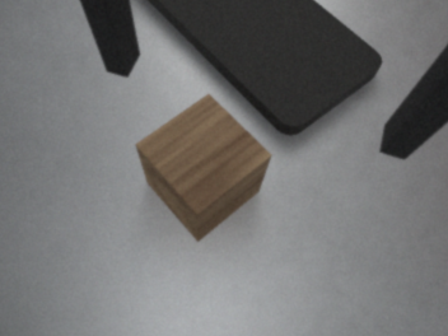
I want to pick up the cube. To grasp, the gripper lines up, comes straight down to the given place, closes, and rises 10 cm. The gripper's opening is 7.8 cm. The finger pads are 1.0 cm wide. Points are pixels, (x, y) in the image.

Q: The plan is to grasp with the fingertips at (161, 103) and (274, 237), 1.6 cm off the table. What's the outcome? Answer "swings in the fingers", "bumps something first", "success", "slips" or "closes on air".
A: success
